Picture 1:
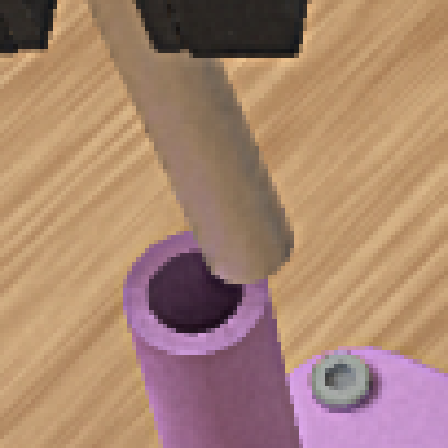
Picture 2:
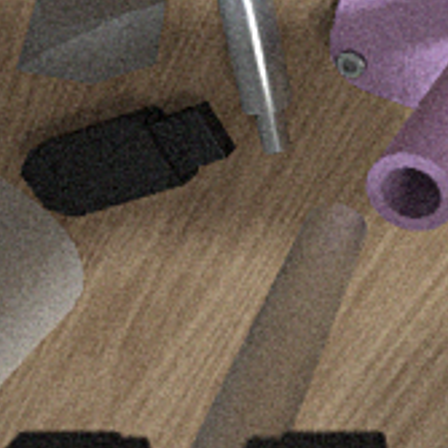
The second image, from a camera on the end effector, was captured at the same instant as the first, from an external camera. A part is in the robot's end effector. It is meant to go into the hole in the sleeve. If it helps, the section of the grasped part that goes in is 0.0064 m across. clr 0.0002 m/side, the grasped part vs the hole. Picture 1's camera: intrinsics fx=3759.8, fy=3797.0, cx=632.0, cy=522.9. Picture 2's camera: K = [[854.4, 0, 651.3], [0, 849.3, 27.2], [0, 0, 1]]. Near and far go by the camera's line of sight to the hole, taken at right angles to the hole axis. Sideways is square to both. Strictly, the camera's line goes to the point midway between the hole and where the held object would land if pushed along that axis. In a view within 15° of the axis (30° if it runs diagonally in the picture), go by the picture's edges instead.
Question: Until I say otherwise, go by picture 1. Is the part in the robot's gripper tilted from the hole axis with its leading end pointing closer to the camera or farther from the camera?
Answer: closer
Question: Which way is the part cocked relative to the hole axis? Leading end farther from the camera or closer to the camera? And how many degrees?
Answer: closer, 5°
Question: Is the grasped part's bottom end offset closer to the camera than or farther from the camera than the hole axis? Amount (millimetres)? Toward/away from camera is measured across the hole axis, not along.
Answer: closer, 2.4 mm
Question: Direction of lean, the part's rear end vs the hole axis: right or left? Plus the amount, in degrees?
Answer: left, 7°
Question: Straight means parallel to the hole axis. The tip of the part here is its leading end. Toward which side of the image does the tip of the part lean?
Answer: Right
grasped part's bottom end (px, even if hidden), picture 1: [251, 249]
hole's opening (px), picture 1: [195, 292]
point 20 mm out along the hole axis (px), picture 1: [156, 133]
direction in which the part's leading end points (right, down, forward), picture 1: [0.17, 0.51, 0.84]
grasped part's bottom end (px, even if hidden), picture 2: [337, 225]
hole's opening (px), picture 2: [411, 193]
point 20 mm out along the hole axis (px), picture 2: [333, 319]
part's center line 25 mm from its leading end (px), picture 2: [247, 429]
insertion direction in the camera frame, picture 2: [0.10, -0.40, 0.91]
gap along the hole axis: 7.6 mm
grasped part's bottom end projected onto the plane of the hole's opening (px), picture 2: [366, 184]
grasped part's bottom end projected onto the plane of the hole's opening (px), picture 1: [263, 306]
